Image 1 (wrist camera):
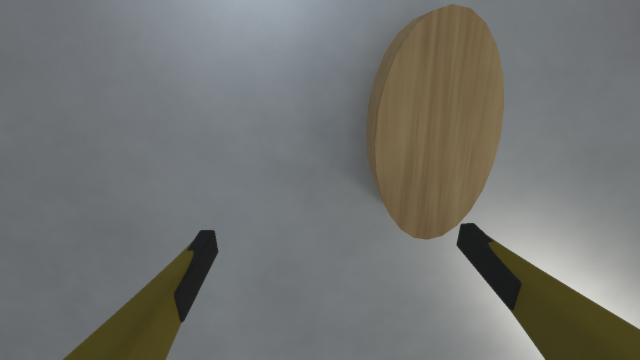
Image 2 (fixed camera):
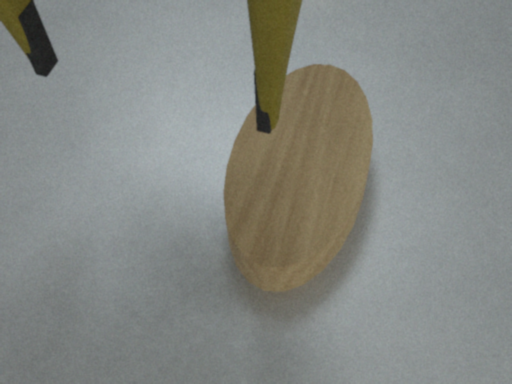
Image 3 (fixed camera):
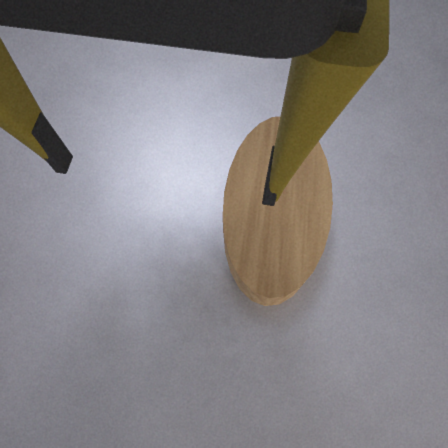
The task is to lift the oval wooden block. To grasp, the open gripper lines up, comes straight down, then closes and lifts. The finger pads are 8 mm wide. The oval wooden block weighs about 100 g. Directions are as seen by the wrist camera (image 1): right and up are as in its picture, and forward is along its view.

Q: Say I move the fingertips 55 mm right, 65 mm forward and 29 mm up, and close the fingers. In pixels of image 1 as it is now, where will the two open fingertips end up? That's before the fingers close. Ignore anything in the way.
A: (344, 170) and (494, 167)

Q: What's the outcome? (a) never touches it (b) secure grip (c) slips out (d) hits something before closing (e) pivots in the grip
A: b

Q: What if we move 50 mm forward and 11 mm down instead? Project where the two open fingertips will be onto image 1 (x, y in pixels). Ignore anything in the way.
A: (249, 240) and (414, 236)

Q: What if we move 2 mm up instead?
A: (217, 236) and (457, 229)
